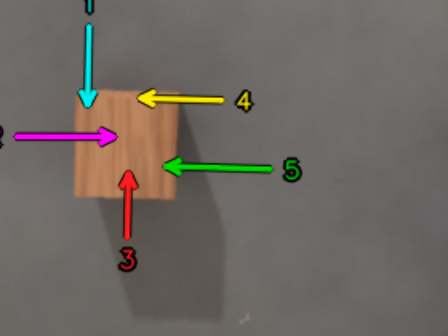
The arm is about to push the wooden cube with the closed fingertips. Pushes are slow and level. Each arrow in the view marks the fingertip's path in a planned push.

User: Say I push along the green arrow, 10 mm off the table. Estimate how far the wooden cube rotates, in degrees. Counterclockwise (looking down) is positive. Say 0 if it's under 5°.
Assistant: -16

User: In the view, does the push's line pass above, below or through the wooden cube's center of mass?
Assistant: Below it

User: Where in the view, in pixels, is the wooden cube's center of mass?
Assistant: (130, 140)

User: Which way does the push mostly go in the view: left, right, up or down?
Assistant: left

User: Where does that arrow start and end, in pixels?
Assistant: From (270, 169) to (166, 166)
